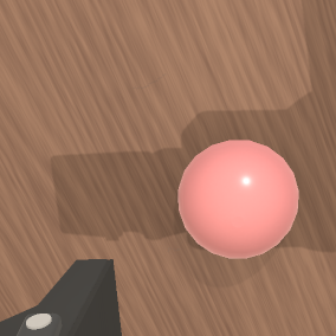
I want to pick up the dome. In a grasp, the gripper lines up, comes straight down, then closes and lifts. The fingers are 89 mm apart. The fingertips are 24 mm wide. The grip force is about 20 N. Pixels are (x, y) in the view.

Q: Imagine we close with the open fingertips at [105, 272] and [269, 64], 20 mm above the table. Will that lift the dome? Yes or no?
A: No
